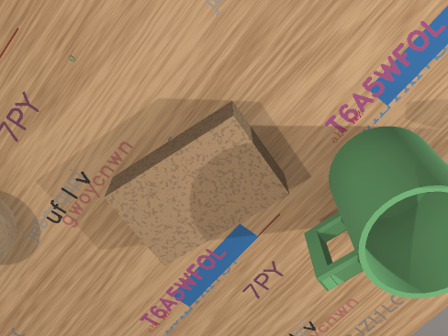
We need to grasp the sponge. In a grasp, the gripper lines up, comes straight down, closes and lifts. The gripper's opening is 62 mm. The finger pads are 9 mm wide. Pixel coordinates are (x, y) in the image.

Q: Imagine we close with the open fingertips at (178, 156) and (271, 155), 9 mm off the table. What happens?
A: A finger hits the sponge on the way in.
